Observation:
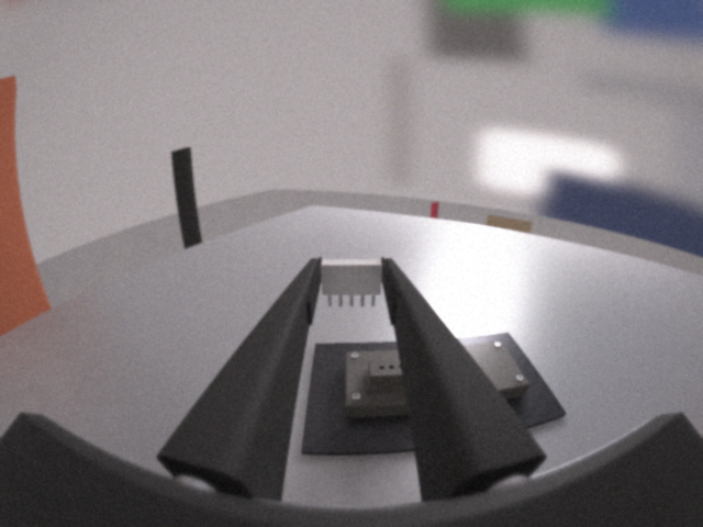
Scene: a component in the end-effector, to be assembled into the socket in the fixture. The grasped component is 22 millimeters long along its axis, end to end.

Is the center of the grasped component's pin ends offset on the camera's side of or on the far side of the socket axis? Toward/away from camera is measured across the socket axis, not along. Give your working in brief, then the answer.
Bottom at [351, 305], socket at [401, 366]
Gap along the axis ≈ 31.3 mm
Pushed straight in, it lands at [352, 355]
Its miss has a component of 8.4 px away from the camera
Scale that way ≈ 1.28 px/mm
Offset = 8.4 / 1.28 = 6.6 mm
Answer: Far side
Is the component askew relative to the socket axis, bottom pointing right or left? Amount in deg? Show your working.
Bottom at [351, 305]
20 mm back along its center line: [351, 266]
If it were straight, that would be at [351, 266]
The difference has a component of 0.4 px right
At about 2.26 px/mm, that's 0.4 / 2.26 = 0.2 mm
Its top leans asin(0.2 / 20) = 1° that way, so its bottom points left
Answer: Left, 1°
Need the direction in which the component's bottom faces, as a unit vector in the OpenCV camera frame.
[0.00, 0.92, 0.39]
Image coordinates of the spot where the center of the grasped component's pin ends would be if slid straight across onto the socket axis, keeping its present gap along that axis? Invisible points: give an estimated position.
[407, 315]
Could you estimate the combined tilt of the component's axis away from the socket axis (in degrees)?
1°
